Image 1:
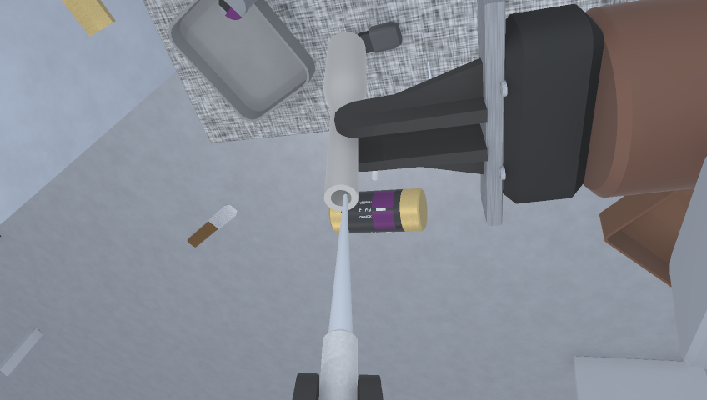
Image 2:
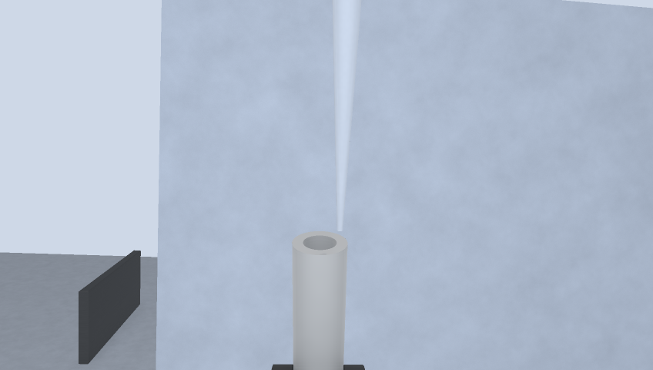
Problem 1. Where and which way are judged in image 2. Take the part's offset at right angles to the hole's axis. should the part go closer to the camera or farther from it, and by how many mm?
farther from the camera, 2 mm
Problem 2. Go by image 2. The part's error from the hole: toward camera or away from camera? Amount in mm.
Toward camera, 2 mm.
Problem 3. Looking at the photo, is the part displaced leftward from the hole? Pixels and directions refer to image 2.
No
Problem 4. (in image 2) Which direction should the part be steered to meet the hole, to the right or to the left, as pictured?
It should be steered to the left.
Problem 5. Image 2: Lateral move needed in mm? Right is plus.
-4 mm
